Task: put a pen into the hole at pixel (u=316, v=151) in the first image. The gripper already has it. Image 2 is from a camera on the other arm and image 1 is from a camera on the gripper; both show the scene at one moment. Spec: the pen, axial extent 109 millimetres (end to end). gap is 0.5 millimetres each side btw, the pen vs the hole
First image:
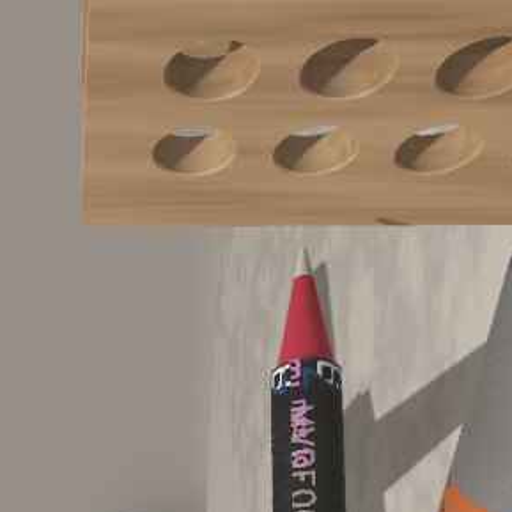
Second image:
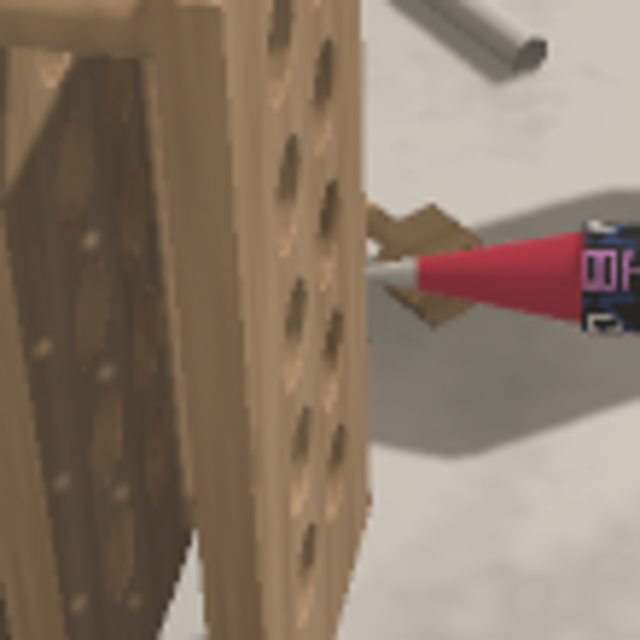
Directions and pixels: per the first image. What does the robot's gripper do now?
Swing the pen's back end 5° away from the camera, pivoting on its leading end. Move the pen 2.0 mm right and 8.6 mm toward the camera. Then slide it straight in.
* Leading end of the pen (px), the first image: (303, 249)
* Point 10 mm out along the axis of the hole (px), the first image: (318, 229)
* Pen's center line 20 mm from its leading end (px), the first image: (306, 395)
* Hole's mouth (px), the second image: (288, 195)
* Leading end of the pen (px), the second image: (362, 272)
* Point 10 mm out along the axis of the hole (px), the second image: (410, 207)
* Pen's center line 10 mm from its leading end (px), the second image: (490, 275)
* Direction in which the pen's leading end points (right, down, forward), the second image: [-0.99, -0.03, 0.11]
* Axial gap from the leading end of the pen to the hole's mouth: 7.8 mm
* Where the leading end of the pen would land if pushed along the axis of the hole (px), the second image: (265, 263)
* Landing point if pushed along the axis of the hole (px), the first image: (301, 192)
